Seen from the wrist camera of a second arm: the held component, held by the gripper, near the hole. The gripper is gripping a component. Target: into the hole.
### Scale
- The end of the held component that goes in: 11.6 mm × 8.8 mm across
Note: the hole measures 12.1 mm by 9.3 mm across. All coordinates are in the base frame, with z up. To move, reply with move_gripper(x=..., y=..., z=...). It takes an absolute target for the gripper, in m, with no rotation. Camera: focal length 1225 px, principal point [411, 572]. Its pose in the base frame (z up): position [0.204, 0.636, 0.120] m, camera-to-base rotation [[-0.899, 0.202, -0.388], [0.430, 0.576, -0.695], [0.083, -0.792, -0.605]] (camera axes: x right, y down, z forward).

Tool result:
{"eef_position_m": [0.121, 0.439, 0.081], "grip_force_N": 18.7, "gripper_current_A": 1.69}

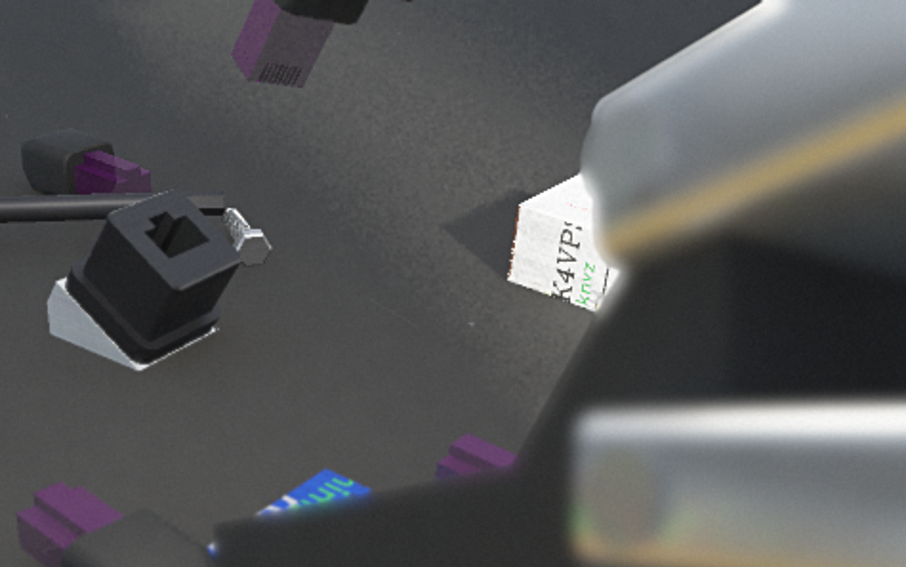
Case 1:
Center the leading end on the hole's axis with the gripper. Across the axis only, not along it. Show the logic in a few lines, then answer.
Now at [0.121, 0.439, 0.081]
Move by [0.001, 0.000, 0.000]
x: 0.121 + 0.001 = 0.122
y: 0.439 + 0.000 = 0.439
z: 0.081 + 0.000 = 0.081
Final answer: move_gripper(x=0.122, y=0.439, z=0.081)
